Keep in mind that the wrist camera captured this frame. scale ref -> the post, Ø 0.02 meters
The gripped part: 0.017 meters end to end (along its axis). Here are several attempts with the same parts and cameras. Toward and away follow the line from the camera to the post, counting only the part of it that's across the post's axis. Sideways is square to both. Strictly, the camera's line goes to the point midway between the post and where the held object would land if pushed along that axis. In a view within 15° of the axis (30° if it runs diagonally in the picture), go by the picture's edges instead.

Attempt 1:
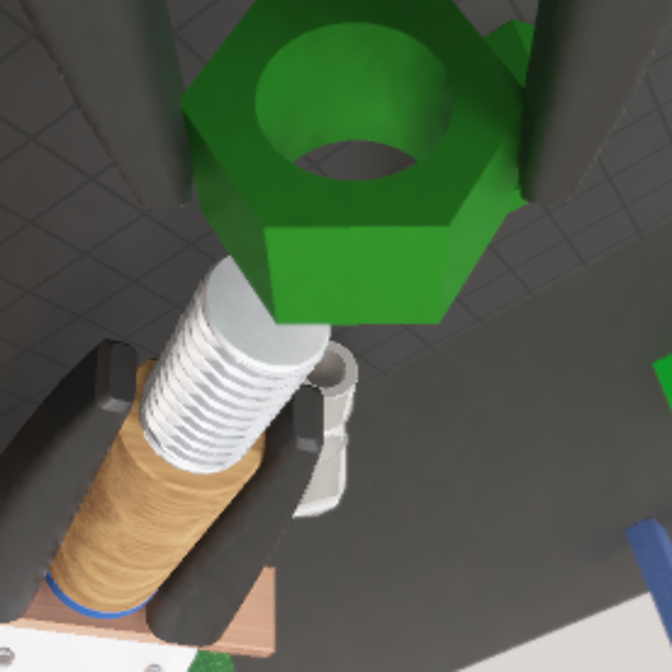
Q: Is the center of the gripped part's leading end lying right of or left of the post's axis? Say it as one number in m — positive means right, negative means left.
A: +0.0023

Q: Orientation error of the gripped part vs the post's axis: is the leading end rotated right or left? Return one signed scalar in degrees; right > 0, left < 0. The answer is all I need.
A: +23

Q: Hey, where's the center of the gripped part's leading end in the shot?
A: (356, 210)

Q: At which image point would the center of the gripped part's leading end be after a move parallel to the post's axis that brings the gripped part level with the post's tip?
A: (277, 325)

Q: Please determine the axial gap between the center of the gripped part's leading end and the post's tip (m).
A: 0.0264 m

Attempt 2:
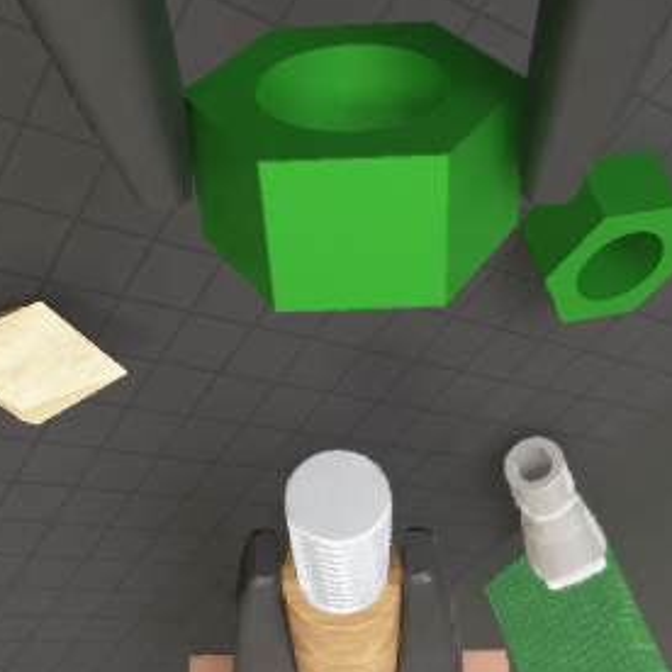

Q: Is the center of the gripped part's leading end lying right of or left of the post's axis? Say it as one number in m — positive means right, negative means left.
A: +0.0045

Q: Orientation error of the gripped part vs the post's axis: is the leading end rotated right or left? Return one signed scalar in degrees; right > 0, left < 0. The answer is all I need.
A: +1

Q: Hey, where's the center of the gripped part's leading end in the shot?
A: (359, 233)

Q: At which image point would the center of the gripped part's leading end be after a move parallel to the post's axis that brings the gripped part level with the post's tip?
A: (362, 507)

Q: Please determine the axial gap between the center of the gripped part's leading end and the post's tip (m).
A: 0.0726 m

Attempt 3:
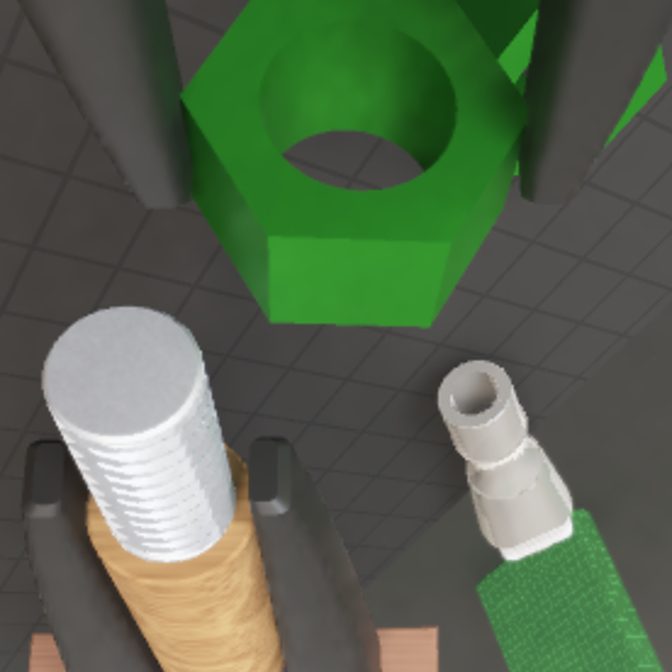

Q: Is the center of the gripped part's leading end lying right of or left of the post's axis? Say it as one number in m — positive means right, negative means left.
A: +0.0301

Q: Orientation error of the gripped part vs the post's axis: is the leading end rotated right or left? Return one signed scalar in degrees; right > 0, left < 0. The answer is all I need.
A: -3

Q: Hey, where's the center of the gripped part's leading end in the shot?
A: (349, 204)

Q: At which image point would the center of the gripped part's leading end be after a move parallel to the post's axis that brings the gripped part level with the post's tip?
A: (350, 244)

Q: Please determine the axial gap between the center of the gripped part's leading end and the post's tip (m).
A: 0.0071 m

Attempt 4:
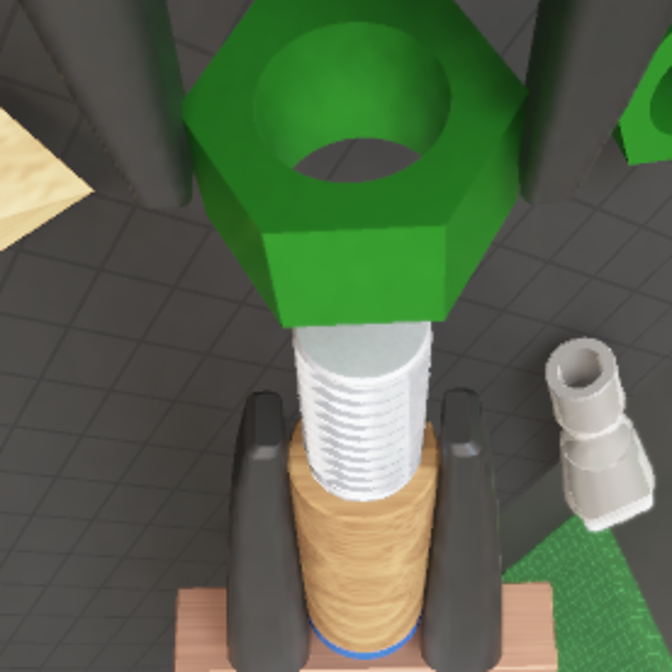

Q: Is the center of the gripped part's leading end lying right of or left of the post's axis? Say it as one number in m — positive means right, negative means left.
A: 0.0000

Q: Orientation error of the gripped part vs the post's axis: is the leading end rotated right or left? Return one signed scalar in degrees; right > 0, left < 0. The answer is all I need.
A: +3

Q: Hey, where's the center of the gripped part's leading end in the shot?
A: (361, 209)

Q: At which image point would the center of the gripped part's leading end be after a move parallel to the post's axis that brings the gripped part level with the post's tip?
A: (362, 324)

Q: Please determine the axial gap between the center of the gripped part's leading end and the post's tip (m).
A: 0.0226 m

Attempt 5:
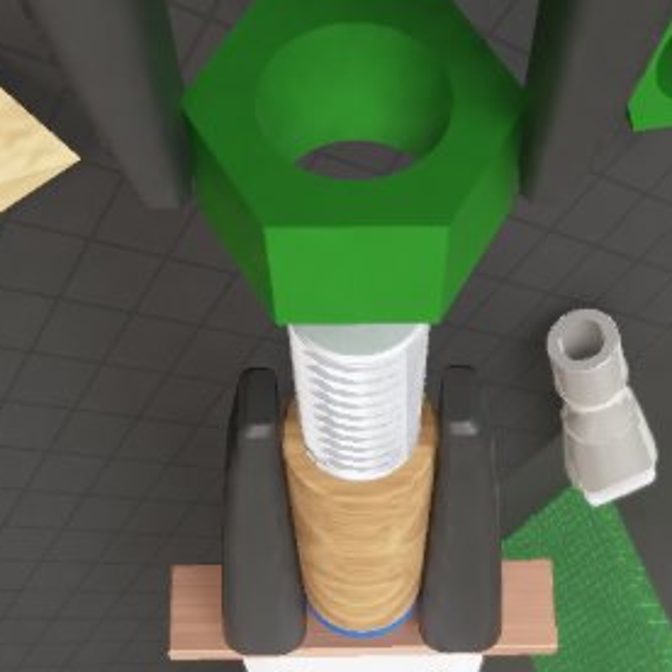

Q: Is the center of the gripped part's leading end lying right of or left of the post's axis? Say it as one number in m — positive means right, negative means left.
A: 0.0000

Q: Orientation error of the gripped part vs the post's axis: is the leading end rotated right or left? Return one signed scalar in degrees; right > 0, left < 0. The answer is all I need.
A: 0

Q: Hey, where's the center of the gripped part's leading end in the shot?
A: (356, 210)

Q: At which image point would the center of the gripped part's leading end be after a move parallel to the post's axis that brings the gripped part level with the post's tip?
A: (357, 298)

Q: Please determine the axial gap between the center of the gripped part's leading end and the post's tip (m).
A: 0.0173 m

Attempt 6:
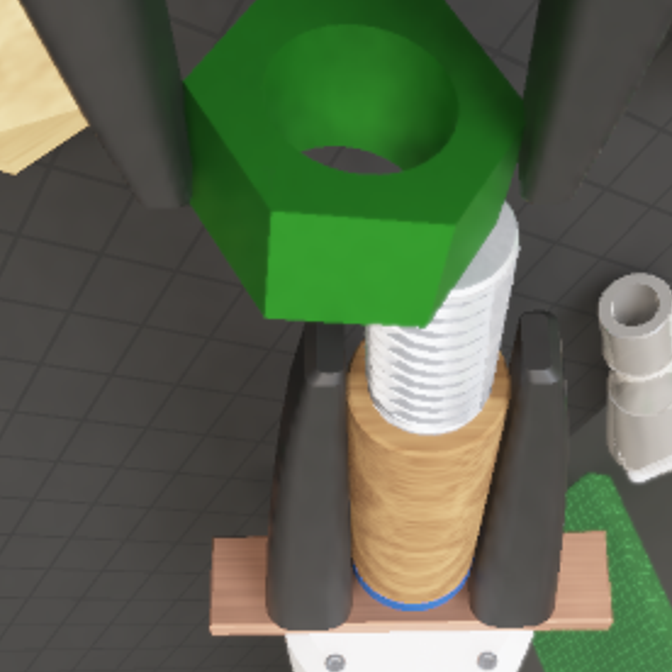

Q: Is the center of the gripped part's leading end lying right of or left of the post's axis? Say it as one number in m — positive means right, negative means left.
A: -0.0121

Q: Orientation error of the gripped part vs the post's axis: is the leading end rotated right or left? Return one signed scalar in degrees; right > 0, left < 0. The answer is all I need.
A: -7

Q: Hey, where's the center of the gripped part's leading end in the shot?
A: (344, 213)

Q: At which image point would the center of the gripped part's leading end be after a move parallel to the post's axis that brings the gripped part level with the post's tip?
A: (345, 249)

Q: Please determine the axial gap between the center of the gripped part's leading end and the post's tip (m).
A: 0.0067 m

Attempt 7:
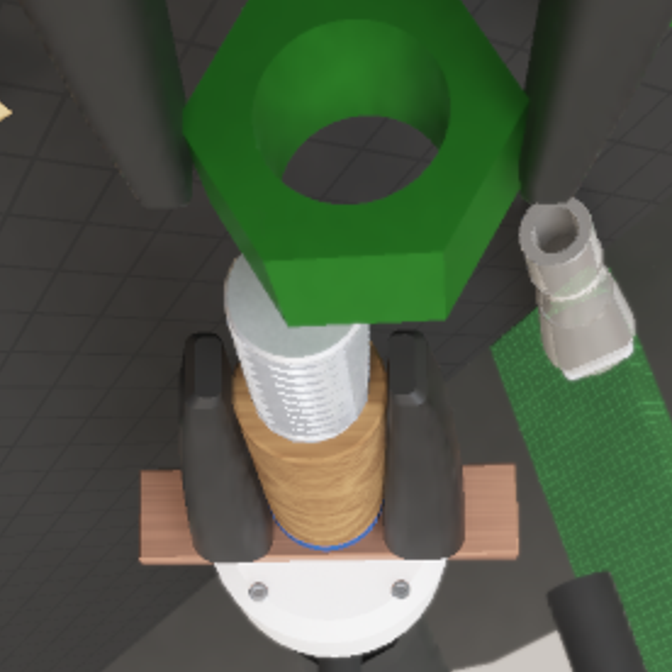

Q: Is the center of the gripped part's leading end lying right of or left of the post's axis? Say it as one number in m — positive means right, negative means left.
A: +0.0097

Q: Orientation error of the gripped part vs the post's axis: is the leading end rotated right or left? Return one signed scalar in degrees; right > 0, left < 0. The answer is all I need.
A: +5

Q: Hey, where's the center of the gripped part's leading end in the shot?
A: (364, 196)

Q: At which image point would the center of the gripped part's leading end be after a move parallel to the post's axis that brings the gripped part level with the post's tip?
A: (365, 259)

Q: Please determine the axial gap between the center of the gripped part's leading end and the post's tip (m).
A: 0.0161 m

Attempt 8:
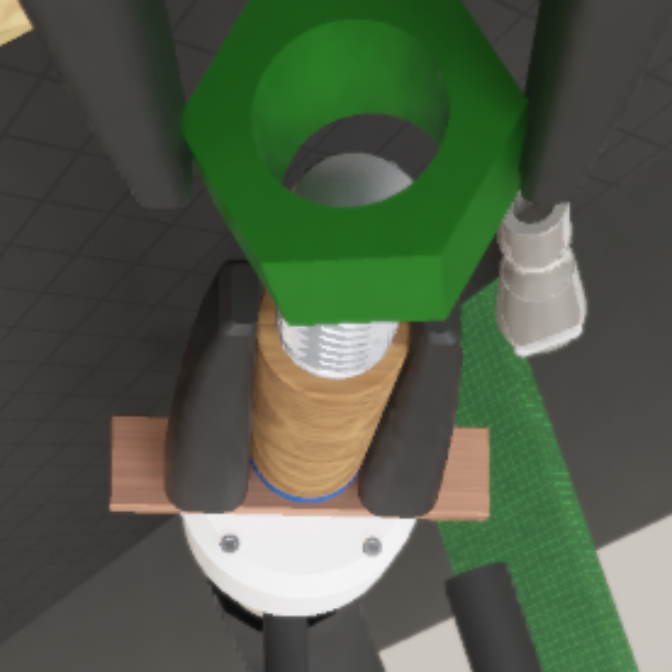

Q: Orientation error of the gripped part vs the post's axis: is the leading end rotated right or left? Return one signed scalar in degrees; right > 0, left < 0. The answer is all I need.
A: +12

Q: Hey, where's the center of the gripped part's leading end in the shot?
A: (366, 195)

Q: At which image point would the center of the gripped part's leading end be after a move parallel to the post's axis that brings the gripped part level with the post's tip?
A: (352, 255)

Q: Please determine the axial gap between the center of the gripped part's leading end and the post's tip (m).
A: 0.0155 m
